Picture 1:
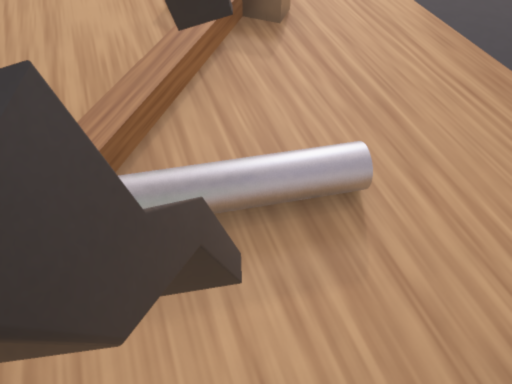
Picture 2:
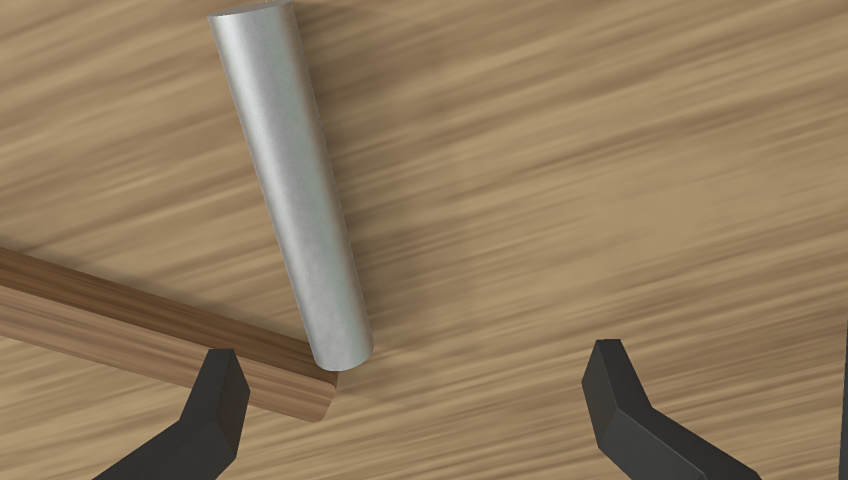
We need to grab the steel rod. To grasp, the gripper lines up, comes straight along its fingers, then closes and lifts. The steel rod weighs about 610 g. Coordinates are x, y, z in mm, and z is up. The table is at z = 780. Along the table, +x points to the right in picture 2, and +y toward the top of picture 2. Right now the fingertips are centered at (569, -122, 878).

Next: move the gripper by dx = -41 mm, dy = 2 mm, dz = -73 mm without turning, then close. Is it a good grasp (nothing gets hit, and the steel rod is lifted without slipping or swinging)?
No.

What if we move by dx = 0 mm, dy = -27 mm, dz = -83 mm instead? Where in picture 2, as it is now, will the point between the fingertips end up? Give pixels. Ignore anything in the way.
(413, 276)

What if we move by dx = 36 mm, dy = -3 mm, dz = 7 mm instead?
(562, 392)
